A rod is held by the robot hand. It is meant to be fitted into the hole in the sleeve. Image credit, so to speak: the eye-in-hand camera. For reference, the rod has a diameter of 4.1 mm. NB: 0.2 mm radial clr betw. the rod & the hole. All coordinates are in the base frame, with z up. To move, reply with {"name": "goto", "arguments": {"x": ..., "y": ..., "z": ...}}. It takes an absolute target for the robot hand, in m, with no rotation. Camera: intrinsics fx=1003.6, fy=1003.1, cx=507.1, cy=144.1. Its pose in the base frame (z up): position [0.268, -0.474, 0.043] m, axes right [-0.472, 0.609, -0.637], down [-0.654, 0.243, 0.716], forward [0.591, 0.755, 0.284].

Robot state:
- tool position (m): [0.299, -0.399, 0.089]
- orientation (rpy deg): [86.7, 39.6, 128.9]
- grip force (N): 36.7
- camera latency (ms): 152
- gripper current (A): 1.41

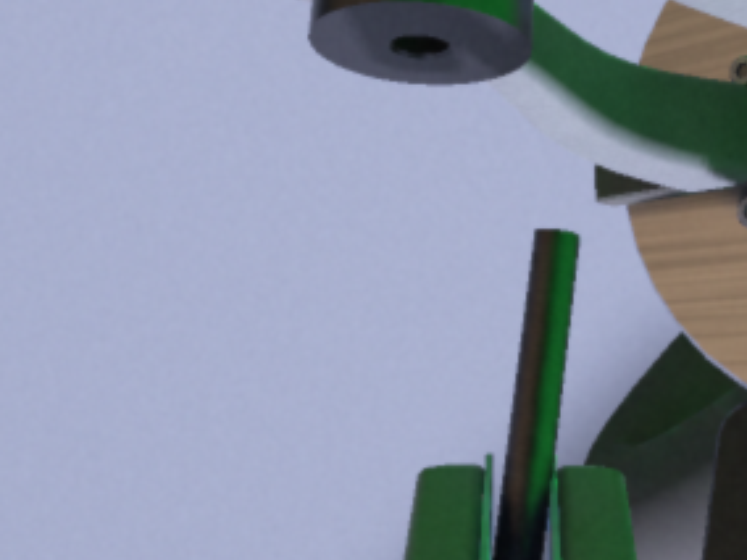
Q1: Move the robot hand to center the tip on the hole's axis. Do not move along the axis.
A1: {"name": "goto", "arguments": {"x": 0.299, "y": -0.418, "z": 0.089}}
